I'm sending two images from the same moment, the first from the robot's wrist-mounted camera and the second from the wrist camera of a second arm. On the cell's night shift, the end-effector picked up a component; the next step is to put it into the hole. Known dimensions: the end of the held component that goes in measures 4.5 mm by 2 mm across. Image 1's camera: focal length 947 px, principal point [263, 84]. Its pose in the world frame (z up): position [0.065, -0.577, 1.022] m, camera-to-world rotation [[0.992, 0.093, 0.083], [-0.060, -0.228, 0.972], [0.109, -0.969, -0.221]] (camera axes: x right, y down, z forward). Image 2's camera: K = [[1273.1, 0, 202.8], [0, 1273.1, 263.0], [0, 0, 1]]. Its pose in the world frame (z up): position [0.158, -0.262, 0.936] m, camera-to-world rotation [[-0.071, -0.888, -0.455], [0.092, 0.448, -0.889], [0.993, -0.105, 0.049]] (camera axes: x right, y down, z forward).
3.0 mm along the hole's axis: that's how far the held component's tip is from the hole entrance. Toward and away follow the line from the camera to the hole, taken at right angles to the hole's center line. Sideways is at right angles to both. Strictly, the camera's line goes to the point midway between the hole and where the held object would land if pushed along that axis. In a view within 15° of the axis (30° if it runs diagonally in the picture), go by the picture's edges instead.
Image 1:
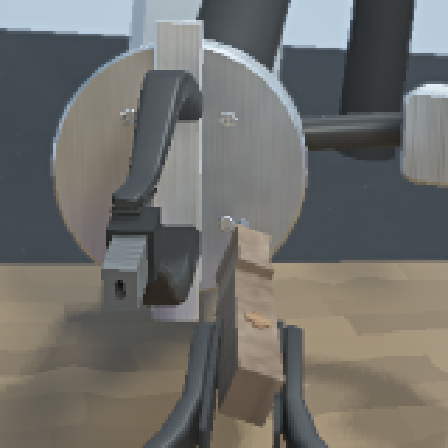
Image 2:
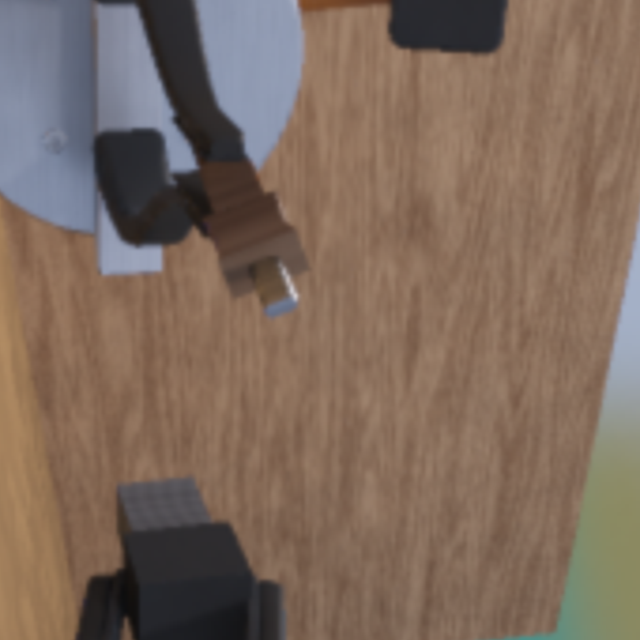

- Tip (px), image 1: [240, 228]
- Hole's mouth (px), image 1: [119, 290]
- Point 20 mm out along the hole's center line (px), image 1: [100, 350]
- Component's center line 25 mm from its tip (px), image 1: [244, 289]
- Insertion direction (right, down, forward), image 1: [0.04, -0.35, 0.93]
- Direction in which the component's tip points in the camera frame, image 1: [-0.05, -0.27, 0.96]
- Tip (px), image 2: [281, 307]
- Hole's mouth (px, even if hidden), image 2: [155, 505]
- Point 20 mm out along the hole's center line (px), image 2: [128, 432]
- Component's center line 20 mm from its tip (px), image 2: [254, 241]
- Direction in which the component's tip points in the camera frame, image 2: [0.14, 0.44, -0.89]
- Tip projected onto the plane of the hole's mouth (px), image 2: [288, 316]
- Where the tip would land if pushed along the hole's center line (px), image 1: [241, 221]
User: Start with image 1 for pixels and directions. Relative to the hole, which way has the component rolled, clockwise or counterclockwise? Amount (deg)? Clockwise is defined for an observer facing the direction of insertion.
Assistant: Can't tell exactly from this view: probably between 46° clockwise and 16° clockwise. A closer look or another angle would help.
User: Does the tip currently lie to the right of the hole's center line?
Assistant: Yes
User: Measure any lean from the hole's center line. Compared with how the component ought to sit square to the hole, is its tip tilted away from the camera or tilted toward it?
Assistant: Away from the camera
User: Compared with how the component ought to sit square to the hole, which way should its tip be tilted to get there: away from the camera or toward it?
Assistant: Toward it
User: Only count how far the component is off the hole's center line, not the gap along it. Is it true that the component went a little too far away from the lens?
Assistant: No
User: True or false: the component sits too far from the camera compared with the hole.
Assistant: False
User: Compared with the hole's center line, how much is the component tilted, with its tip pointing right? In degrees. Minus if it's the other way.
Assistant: -4
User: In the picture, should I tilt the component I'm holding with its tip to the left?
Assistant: No
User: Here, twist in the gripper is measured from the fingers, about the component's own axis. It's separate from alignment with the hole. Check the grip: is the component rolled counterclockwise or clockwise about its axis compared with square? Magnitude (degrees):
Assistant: Can't tell exactly from this view: probably between 39° clockwise and 9° clockwise. I'd look again from closer, or from another side.
